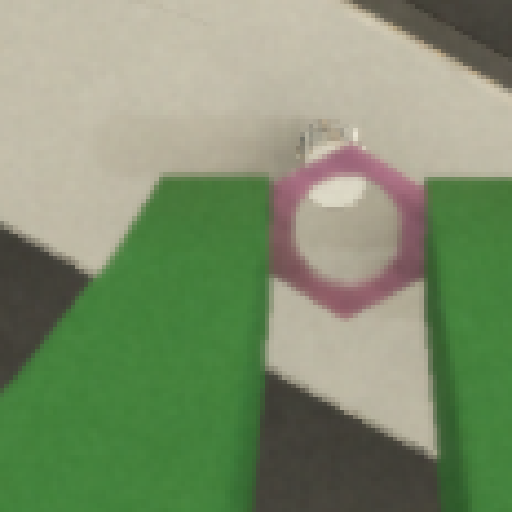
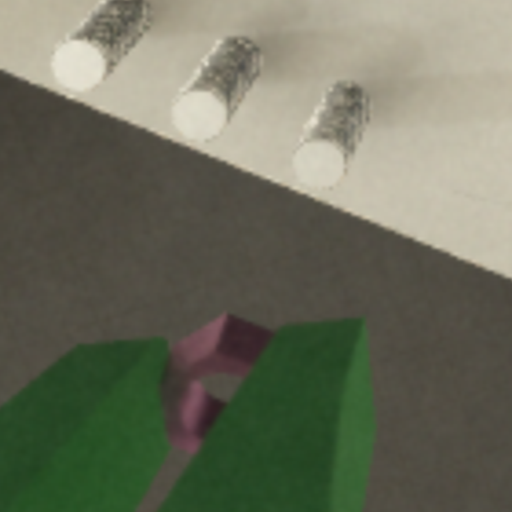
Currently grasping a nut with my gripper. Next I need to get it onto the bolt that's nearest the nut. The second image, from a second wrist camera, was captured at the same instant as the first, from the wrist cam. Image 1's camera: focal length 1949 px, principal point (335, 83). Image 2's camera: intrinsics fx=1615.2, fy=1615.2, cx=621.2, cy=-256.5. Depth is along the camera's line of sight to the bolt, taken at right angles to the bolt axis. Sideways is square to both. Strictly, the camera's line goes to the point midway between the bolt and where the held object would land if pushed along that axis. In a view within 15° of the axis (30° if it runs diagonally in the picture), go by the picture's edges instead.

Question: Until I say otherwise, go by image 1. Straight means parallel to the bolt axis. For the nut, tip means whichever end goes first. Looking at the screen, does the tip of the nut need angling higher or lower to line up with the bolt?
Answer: Higher
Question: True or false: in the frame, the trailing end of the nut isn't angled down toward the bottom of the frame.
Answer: True
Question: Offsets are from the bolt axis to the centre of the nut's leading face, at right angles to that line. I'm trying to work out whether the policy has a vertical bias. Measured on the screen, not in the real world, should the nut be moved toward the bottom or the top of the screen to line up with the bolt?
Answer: Bottom
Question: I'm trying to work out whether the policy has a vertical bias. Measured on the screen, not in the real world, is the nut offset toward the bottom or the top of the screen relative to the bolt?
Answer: Top
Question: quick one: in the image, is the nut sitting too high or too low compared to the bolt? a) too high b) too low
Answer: a
